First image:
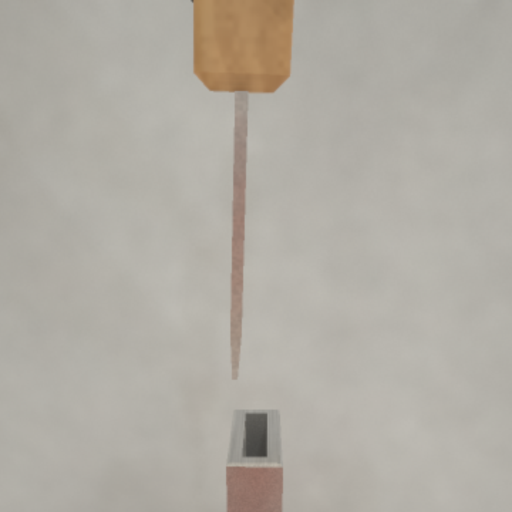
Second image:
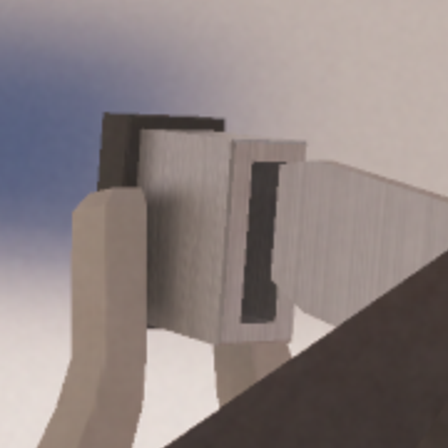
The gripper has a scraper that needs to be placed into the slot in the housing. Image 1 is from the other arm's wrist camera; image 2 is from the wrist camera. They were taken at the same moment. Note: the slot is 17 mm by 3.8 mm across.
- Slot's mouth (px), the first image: (255, 433)
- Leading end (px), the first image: (235, 364)
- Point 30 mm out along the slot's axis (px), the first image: (255, 247)
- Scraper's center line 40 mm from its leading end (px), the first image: (241, 95)
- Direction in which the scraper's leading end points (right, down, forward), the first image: [-0.03, 0.92, 0.39]
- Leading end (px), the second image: (279, 221)
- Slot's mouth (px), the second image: (263, 242)
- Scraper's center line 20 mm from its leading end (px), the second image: (378, 259)
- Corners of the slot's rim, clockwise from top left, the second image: (252, 161), (286, 161), (275, 322), (240, 323)
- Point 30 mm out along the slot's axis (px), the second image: (400, 270)
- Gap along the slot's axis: 11 mm
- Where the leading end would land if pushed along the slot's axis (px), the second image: (234, 213)
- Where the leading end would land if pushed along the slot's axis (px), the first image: (235, 425)
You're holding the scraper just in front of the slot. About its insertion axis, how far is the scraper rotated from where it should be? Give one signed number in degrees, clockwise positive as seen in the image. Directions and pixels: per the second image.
-2°
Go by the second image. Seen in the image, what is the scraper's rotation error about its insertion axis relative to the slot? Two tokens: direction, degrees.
anticlockwise 2
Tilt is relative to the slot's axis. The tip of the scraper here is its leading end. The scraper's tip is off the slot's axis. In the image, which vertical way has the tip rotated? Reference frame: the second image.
Up
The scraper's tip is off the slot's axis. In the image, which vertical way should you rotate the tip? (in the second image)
Down
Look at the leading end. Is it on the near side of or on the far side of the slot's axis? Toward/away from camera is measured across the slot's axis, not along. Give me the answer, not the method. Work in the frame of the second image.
Near side
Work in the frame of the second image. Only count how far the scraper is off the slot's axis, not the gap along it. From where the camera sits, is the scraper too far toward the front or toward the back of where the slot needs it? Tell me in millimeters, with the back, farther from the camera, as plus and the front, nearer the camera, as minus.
-4 mm
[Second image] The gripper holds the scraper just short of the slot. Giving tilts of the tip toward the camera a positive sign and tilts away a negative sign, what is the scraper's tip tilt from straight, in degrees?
+3°
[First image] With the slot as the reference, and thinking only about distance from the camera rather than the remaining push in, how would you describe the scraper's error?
Further from the camera than the target
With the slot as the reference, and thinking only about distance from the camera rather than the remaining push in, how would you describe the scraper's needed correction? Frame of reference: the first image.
Closer to the camera
